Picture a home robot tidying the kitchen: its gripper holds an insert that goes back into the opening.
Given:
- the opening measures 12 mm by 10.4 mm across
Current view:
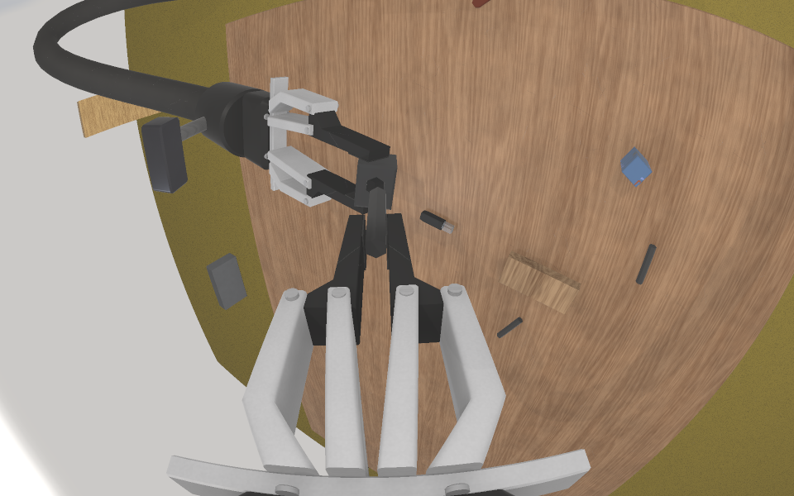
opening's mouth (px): [375, 186]
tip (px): [378, 195]
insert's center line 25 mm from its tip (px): [377, 217]
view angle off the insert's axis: 26 degrees
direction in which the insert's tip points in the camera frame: [-0.02, -0.57, 0.82]
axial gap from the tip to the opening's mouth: 9.3 mm
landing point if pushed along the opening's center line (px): [378, 188]
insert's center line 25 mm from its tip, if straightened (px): [377, 217]
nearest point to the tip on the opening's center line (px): [374, 193]
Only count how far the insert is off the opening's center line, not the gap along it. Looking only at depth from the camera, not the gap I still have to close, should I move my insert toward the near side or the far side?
Toward the near side.
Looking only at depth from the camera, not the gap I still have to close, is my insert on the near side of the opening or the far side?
It's on the far side.
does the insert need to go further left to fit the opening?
yes
